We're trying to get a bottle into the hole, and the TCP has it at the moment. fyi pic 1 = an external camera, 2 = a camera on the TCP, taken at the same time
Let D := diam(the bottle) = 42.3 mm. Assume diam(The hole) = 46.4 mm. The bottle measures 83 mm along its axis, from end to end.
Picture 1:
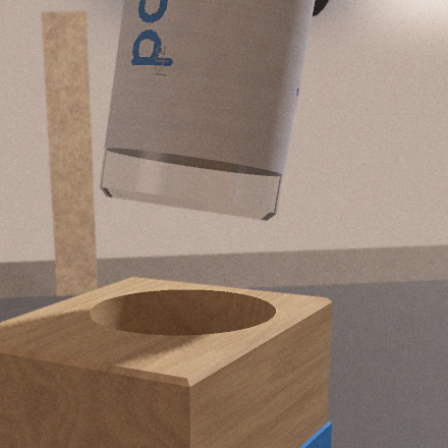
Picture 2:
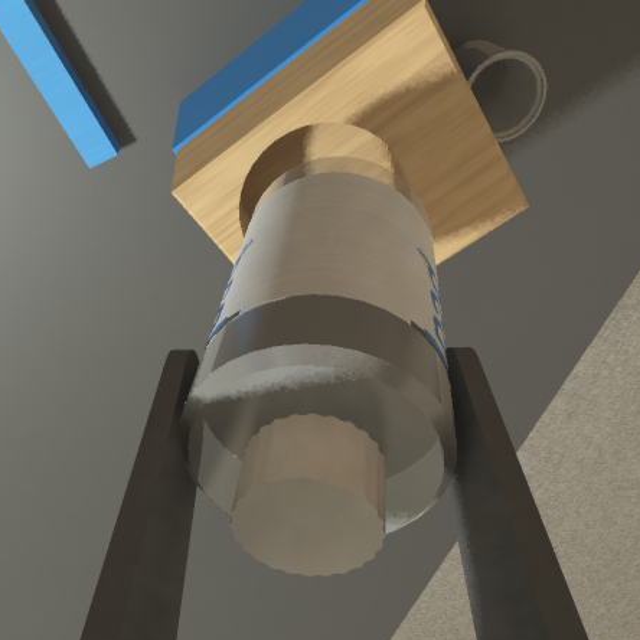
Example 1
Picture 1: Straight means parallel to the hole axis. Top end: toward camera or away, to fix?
toward

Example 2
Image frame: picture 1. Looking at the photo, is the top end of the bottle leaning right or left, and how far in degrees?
Right, 9°

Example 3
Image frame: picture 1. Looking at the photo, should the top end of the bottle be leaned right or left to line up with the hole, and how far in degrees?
Left, 9°

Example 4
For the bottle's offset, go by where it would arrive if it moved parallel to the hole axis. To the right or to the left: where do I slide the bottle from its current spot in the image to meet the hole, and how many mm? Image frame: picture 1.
To the left, 1.3 mm

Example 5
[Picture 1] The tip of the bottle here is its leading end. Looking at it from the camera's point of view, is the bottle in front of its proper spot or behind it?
front

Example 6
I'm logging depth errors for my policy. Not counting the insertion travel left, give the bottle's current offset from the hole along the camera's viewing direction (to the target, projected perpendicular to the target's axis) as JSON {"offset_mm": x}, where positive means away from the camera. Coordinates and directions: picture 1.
{"offset_mm": -2.6}

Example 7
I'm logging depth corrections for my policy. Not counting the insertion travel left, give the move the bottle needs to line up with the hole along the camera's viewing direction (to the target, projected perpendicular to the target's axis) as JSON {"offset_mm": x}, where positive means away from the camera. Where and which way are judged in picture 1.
{"offset_mm": 2.6}
